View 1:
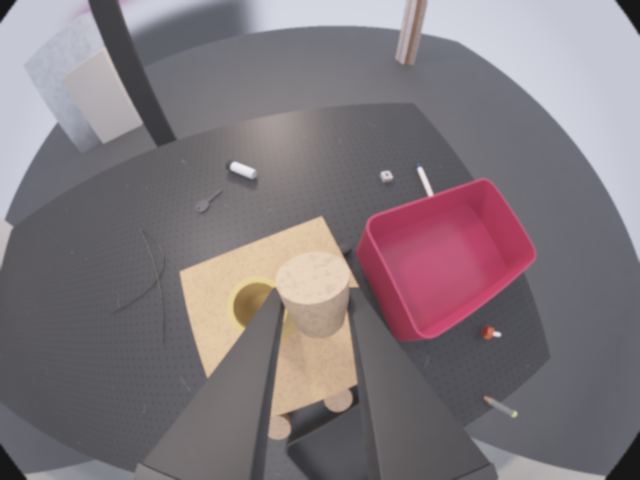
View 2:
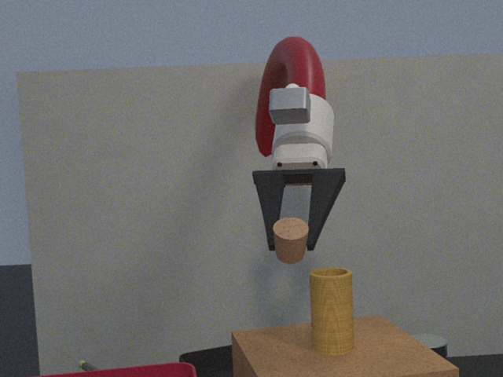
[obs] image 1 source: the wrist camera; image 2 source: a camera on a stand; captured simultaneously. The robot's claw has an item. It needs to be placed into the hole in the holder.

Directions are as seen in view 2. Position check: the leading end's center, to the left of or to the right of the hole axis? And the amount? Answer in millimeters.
left, 34.4 mm

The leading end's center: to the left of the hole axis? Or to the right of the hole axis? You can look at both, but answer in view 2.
left

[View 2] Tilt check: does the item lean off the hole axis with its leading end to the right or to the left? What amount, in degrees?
left, 4 deg

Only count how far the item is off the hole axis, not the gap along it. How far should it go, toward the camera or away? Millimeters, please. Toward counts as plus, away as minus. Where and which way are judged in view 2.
+11.5 mm

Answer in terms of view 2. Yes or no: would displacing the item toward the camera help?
Yes

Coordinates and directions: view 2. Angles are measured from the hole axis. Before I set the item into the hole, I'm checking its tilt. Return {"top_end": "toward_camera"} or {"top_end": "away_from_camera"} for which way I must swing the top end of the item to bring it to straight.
{"top_end": "away_from_camera"}

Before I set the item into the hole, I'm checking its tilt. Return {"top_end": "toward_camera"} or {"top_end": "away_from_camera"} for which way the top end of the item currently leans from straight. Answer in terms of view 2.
{"top_end": "toward_camera"}

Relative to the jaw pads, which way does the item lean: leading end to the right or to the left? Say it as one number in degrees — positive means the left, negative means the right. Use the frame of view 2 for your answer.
7
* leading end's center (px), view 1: (320, 317)
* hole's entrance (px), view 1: (256, 306)
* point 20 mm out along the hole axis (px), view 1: (247, 299)
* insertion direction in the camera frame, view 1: [0.00, 0.46, 0.89]
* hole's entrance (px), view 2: (330, 272)
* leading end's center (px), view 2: (290, 254)
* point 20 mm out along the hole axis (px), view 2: (329, 249)
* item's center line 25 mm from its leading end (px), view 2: (290, 232)
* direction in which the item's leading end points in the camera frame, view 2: [0.01, 0.82, 0.58]
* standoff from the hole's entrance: 13.9 mm
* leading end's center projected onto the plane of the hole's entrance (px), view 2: (290, 270)
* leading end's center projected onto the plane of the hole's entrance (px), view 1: (319, 320)

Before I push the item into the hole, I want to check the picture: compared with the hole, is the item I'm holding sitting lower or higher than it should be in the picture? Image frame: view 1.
lower
